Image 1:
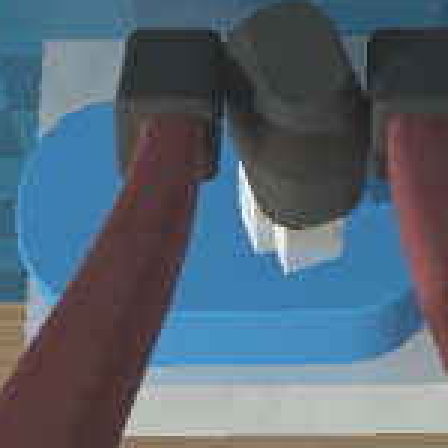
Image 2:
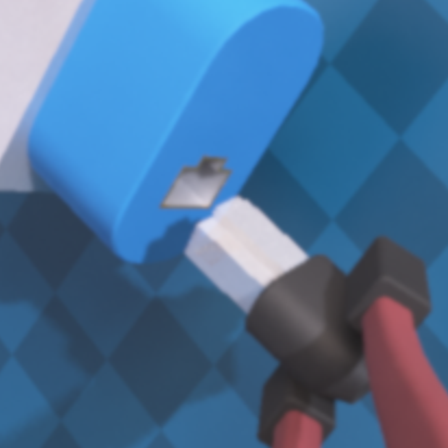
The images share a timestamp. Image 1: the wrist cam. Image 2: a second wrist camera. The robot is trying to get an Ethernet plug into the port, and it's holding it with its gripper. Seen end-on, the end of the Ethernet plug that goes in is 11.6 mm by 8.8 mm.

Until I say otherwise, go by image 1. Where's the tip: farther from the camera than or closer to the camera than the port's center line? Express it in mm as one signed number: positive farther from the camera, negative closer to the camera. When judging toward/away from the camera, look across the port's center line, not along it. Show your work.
Image 1: tip at (296, 220), port at (306, 192)
Image 2: tip at (215, 225), port at (196, 188)
Let g be the gap along the axis, d the offset away from image 1's camera, and s the offset to the right in image 1
s ≈ -1.5 mm
In image 1 it looks -3.0 mm out along the axis: 0.35 g + 0.94 d + 0.01 s = -3.0
In image 2 it looks 6.1 mm out along the axis: 0.87 g + 0.43 d + 0.24 s = 6.1
Solving: g = 11.0 mm, d = -7.3 mm
So: -7.3
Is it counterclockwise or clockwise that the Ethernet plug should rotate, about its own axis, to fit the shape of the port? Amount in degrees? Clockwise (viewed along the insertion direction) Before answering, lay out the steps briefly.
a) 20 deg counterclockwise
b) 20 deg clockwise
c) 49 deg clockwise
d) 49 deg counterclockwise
Across its tip, its midline runs from (258, 232) to (333, 207)
Matched to the port, that would run from (256, 220) to (335, 220)
So it's rolled about 20° counterclockwise
So: b
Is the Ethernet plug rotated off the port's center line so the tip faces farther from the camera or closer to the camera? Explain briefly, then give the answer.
If it were straight, the Ethernet plug would be seen about 19° from end-on
It's seen about 26° from end-on
Its rear end leans 26 - 19 = 7° farther from the camera, so its tip points closer to the camera
So: Closer
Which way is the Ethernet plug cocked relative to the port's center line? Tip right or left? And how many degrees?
3 deg left
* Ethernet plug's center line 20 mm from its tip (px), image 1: (296, 131)
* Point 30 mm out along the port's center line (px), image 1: (297, 91)
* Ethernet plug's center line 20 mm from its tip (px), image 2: (306, 311)
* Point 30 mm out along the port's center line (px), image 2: (318, 306)
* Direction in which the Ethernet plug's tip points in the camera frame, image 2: [-0.71, -0.67, 0.19]
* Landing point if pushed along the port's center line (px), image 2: (171, 182)
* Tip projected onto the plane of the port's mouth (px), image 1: (299, 251)
